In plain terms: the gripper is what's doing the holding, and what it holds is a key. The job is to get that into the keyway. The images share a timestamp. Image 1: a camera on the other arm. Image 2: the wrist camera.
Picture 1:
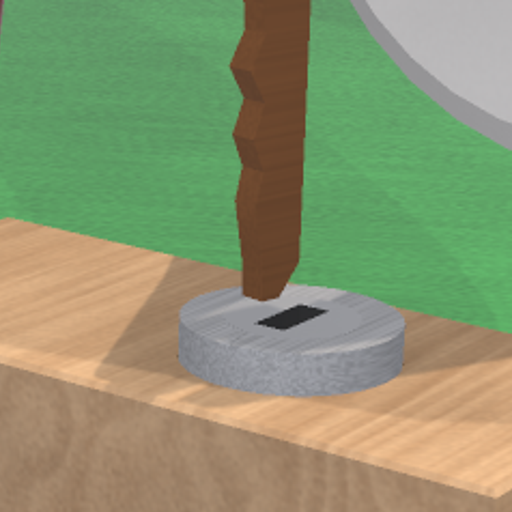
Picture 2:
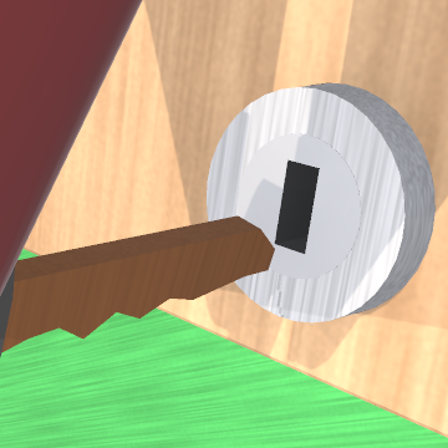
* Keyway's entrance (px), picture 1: [292, 317]
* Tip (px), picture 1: [260, 296]
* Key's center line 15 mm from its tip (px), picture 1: [266, 136]
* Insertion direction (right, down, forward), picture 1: [-0.04, 0.90, 0.42]
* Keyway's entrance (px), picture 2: [296, 207]
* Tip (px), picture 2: [260, 253]
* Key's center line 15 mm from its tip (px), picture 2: [140, 280]
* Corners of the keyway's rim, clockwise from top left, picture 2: [288, 159], [319, 168], [305, 254], [274, 243]
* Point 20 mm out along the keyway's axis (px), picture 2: [134, 240]
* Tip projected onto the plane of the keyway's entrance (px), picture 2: [281, 248]
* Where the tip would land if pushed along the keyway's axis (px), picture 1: [259, 325]
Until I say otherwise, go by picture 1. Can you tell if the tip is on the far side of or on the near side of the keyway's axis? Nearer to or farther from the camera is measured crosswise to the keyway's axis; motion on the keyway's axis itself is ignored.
Near side
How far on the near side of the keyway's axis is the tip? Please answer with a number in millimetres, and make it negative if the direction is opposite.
3
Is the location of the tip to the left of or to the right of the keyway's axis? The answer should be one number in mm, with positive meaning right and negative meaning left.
-3
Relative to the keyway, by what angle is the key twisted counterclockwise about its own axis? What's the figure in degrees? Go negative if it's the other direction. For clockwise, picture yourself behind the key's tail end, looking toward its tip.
-11
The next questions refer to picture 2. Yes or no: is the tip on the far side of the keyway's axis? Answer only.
Yes
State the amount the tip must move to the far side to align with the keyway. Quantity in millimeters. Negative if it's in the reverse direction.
-3
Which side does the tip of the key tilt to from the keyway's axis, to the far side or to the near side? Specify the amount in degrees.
0 deg
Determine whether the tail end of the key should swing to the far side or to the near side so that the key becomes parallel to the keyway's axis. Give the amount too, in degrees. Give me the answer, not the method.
0 deg
